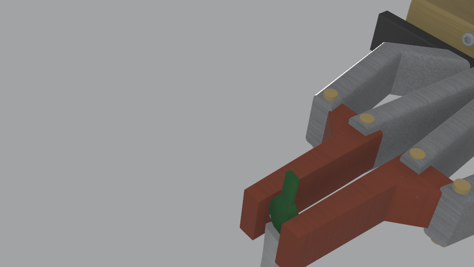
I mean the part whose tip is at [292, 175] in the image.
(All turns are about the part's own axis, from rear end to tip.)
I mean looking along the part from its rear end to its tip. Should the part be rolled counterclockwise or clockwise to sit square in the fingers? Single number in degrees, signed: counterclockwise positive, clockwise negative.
-12
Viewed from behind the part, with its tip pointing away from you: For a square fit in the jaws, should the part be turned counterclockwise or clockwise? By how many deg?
clockwise, 12 deg
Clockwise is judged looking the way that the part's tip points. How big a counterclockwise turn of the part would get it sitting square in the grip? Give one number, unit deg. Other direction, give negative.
-12
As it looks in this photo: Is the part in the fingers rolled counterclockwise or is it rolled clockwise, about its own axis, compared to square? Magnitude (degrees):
clockwise, 12 deg
